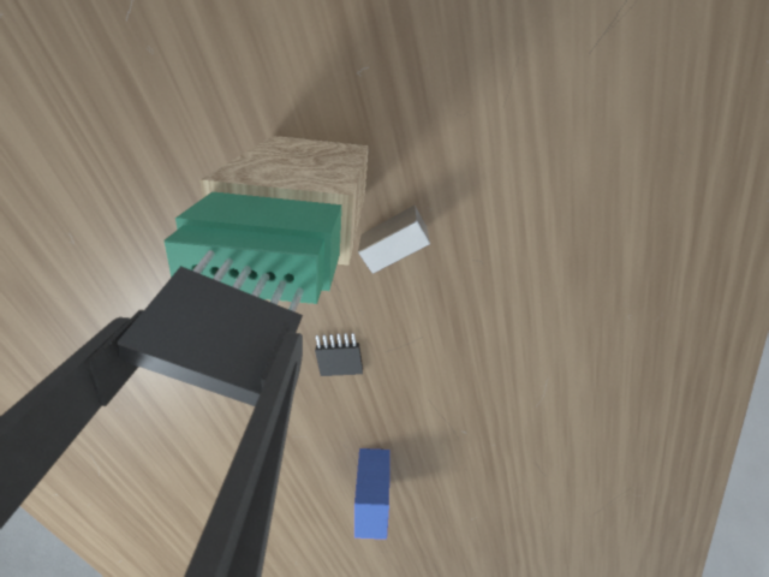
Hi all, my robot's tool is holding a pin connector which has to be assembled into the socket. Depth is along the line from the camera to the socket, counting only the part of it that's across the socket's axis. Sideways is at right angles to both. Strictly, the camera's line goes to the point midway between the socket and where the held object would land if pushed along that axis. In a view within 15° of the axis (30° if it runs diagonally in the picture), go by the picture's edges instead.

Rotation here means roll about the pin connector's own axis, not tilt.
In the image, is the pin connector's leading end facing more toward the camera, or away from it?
away
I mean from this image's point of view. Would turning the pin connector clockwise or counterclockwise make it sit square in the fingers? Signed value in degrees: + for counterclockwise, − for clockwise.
20
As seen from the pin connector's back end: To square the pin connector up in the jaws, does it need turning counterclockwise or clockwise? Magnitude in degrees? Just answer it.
20° counterclockwise
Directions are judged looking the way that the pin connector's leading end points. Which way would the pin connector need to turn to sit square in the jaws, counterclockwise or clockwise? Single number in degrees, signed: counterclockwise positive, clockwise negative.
20
